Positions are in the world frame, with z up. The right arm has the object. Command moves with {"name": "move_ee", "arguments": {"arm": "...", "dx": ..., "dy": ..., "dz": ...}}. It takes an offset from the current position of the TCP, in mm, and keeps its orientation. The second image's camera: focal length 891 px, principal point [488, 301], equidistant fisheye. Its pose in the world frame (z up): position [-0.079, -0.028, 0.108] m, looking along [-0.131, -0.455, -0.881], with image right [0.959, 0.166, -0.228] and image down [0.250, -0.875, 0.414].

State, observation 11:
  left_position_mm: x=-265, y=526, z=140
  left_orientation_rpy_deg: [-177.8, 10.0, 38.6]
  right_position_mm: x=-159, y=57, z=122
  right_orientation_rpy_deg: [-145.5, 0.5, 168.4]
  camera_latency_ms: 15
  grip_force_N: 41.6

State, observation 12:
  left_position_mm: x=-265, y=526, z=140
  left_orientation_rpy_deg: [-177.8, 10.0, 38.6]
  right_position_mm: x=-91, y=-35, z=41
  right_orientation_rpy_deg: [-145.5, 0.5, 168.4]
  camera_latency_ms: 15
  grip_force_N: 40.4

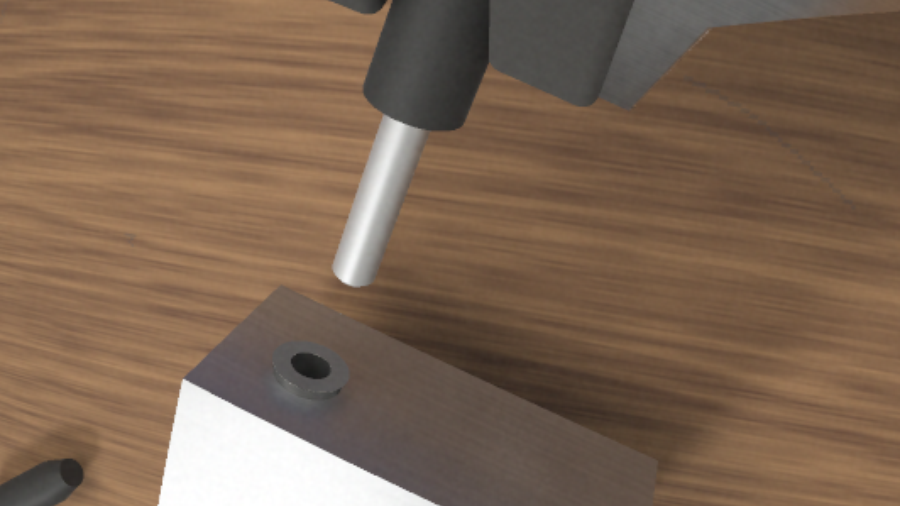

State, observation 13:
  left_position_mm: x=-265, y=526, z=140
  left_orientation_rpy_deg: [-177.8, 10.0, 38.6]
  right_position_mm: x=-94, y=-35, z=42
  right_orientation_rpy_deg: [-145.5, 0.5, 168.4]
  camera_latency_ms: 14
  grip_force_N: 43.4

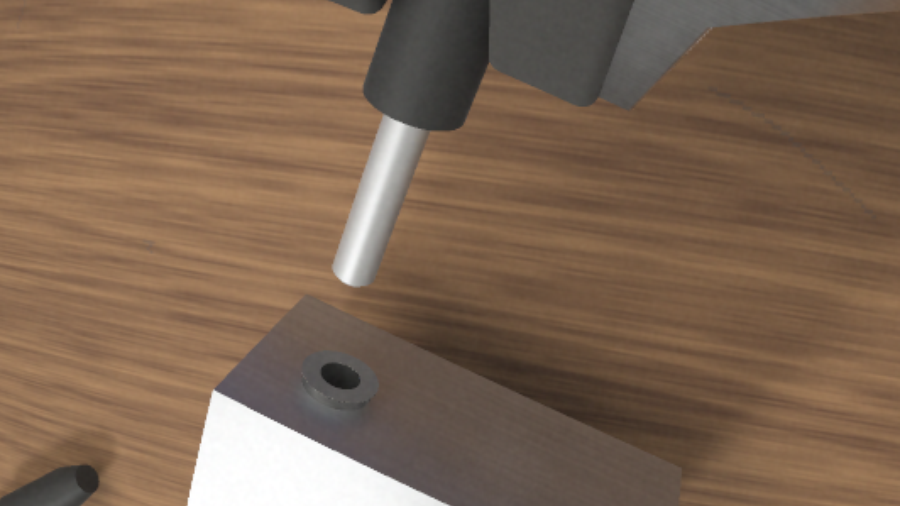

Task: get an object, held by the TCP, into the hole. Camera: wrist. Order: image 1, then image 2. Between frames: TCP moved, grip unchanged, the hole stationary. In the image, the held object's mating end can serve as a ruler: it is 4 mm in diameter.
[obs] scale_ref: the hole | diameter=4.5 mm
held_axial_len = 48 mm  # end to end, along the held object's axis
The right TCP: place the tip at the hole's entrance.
{"name": "move_ee", "arguments": {"arm": "right", "dx": -3, "dy": -16, "dz": -8}}

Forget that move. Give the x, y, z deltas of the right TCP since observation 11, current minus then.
x=65, y=-92, z=-80

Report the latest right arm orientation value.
[-145.5, 0.5, 168.4]
